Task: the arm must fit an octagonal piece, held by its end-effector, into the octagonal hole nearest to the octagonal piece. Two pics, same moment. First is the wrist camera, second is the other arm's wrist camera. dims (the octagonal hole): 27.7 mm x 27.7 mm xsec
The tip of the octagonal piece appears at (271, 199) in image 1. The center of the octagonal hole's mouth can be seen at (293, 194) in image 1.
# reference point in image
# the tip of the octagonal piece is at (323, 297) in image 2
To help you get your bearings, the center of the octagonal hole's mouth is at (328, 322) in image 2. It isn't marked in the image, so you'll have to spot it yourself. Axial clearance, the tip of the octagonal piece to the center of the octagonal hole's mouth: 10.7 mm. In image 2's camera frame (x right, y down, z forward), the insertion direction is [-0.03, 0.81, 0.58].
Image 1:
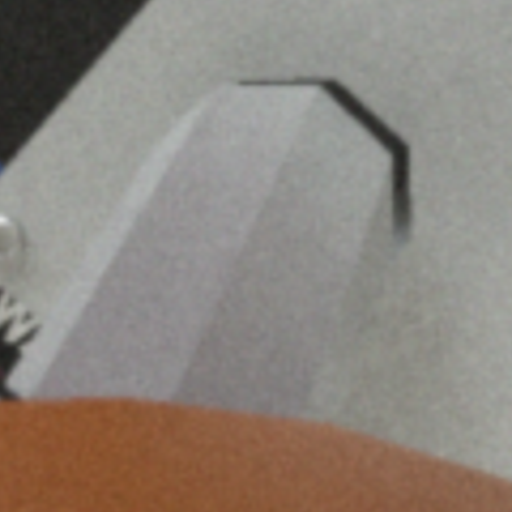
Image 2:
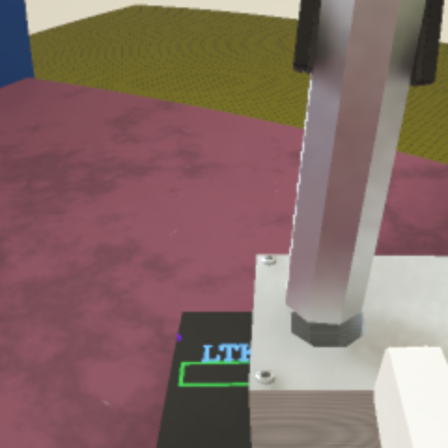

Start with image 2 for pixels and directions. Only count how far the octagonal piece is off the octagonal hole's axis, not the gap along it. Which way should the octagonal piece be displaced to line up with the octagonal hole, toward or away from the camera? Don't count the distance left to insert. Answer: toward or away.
toward
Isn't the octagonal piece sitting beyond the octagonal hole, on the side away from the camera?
Yes
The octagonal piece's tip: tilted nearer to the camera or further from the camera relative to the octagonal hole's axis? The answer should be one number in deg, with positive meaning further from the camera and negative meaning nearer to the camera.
4.0
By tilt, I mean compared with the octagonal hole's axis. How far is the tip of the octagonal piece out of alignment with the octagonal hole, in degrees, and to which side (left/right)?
4.8 degrees, left
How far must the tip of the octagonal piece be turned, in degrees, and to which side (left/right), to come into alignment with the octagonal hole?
4.8 degrees, right
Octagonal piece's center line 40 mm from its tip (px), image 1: (198, 358)
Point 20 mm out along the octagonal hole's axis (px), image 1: (262, 245)
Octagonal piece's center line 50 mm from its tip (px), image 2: (343, 177)
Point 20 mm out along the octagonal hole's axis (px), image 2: (331, 278)
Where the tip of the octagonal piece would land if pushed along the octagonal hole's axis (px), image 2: (322, 320)
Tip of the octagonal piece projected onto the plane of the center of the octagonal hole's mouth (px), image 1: (288, 174)
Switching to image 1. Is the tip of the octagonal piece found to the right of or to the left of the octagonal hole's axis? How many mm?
Left, 1 mm
